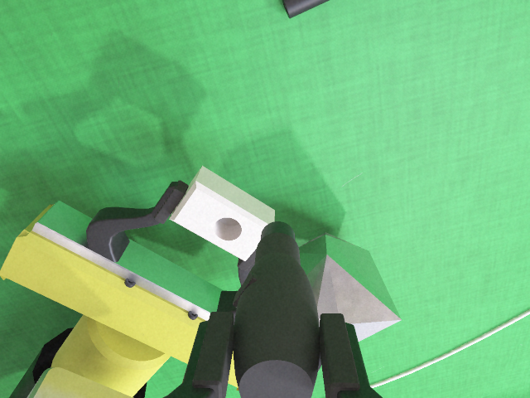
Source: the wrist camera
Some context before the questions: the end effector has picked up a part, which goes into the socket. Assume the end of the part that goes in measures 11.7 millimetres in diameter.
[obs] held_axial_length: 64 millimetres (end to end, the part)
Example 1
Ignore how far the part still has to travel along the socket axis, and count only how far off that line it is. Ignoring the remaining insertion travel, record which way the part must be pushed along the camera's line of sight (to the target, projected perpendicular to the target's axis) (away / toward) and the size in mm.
Away, 19.2 mm
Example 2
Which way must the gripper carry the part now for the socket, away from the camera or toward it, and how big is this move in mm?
Away from the camera, 19.2 mm.
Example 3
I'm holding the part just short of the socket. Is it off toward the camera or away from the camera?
It's off toward the camera.
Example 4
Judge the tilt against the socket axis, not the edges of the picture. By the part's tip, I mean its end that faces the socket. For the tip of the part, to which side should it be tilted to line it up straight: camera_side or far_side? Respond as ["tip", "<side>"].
["tip", "camera_side"]
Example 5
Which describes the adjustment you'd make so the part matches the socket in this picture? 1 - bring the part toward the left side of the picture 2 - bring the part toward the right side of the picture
1
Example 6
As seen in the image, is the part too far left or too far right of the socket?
Too far right
